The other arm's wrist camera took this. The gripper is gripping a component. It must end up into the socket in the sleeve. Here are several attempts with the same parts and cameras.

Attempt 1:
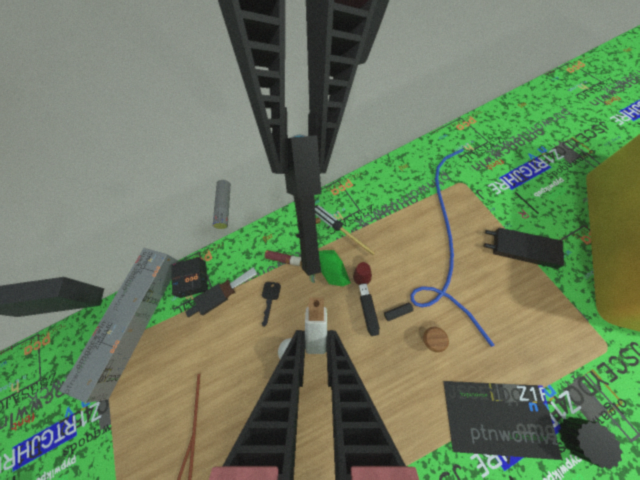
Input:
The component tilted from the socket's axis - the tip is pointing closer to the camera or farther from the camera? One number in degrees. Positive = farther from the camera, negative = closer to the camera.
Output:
0
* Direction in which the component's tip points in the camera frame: [0.08, 0.94, 0.34]

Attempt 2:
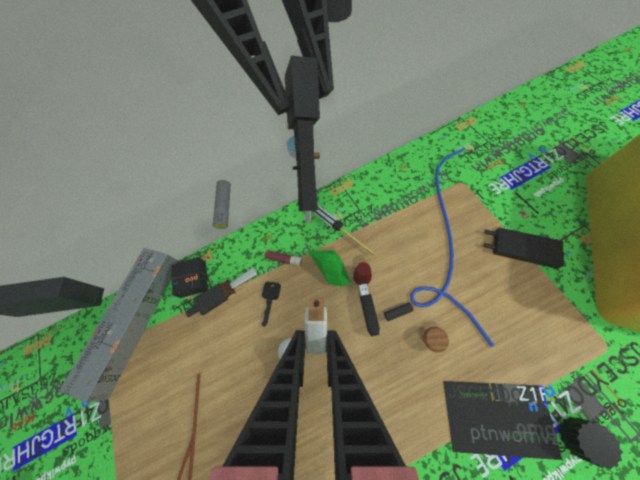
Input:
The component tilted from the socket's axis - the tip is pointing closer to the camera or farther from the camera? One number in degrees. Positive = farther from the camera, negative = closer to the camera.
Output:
-13
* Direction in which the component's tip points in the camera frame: [0.05, 0.99, 0.10]

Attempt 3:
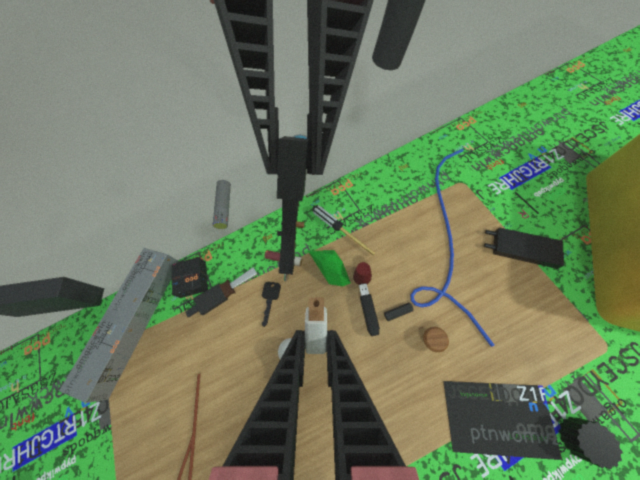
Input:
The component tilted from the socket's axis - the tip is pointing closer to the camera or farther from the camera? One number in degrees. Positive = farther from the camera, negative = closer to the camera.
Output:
6
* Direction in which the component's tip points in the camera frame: [-0.11, 0.90, 0.41]

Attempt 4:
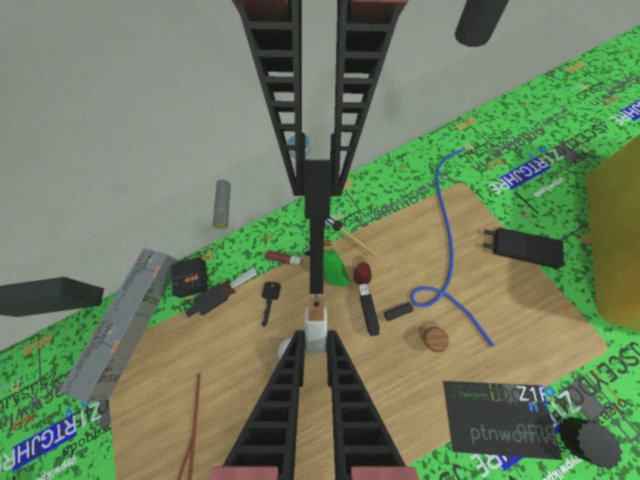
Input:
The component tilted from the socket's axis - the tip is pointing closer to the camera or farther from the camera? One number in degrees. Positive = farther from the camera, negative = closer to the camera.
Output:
0
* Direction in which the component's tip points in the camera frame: [-0.01, 0.94, 0.33]

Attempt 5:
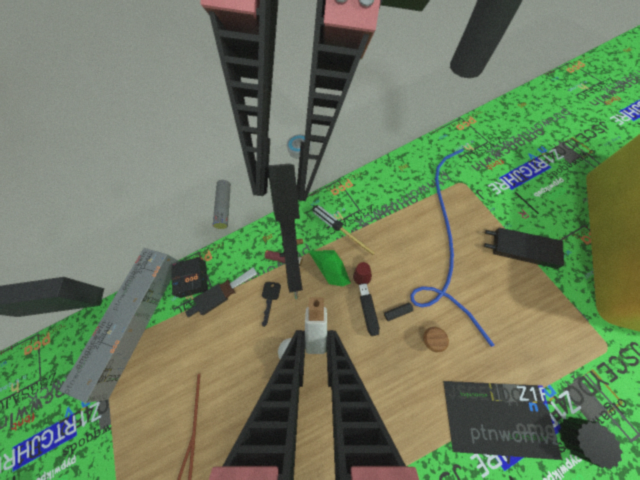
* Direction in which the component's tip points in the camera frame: [0.08, 0.94, 0.33]

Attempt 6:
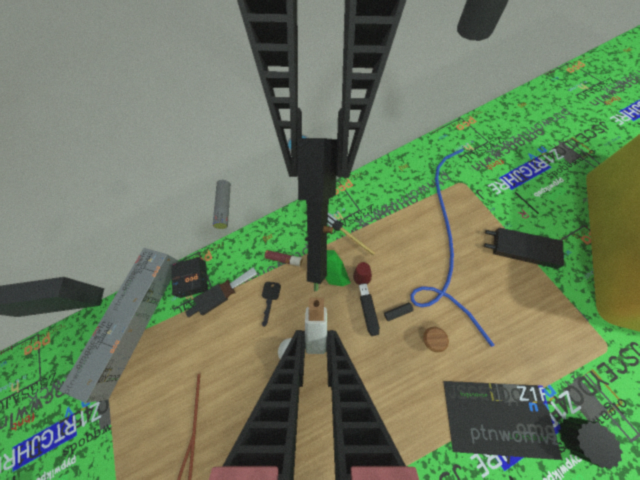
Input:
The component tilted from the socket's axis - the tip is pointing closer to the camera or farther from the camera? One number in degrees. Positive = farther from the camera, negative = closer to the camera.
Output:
0
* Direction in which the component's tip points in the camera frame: [-0.01, 0.94, 0.33]

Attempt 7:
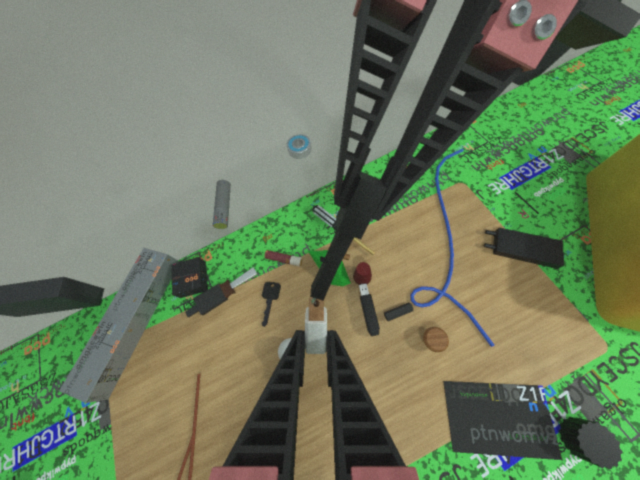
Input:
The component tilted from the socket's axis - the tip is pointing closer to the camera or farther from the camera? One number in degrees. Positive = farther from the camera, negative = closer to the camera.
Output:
7
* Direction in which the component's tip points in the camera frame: [-0.36, 0.84, 0.41]

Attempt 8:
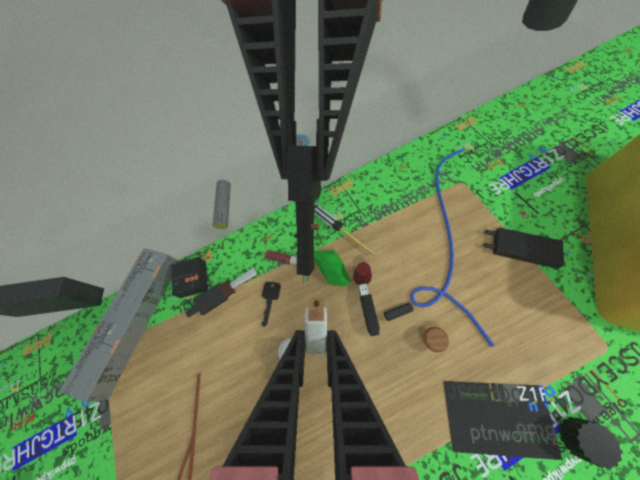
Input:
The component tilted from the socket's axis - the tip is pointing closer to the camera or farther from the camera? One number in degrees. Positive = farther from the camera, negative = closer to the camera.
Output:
0
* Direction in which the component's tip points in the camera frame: [-0.01, 0.94, 0.33]
